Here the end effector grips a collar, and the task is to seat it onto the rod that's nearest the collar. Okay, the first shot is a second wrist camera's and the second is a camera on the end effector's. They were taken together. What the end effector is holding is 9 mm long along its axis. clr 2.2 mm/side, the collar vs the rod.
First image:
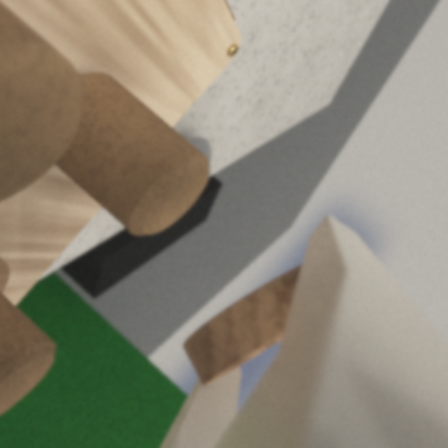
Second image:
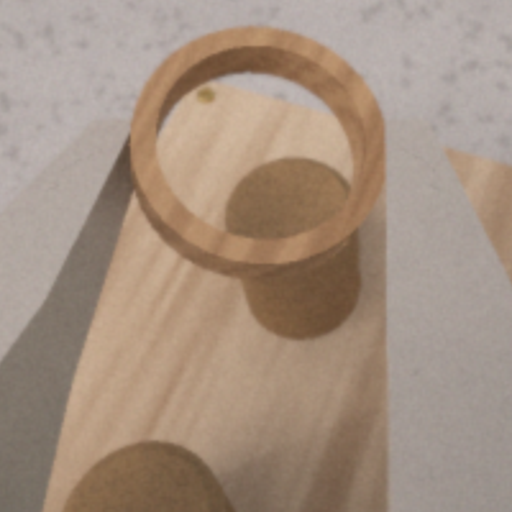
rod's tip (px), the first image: (177,200)
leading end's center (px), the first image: (262,298)
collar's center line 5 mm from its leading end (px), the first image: (274,320)
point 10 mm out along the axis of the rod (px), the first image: (208,227)
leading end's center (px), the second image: (256,161)
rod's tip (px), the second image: (290,206)
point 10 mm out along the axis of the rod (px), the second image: (285,176)
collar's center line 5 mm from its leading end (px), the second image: (260,148)
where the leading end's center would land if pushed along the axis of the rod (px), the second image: (276,260)
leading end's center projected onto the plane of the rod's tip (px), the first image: (152,202)
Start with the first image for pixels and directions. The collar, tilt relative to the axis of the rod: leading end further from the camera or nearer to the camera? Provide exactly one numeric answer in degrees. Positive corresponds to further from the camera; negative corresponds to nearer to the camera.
3.0
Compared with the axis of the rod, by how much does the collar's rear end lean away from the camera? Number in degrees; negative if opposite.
-3.0
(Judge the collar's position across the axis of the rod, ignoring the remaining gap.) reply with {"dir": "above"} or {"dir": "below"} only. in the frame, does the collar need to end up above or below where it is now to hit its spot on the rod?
{"dir": "above"}
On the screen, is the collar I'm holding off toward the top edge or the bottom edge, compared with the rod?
bottom
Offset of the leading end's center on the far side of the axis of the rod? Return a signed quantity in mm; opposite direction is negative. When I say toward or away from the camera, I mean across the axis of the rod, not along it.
-10.6
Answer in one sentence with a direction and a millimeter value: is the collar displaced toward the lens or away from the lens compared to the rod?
It is displaced 10.6 mm toward the lens.
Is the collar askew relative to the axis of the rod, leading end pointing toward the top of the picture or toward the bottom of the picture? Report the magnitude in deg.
up, 18.1°
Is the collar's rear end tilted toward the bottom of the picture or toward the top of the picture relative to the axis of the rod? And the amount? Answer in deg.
down, 18.1°
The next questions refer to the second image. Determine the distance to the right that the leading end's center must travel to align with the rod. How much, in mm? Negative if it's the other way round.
4.1
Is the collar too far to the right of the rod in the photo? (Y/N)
N
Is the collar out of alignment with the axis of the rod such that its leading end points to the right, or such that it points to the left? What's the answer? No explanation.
left
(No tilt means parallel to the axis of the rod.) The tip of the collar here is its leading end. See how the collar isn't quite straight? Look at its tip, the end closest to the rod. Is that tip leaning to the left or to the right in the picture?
Left
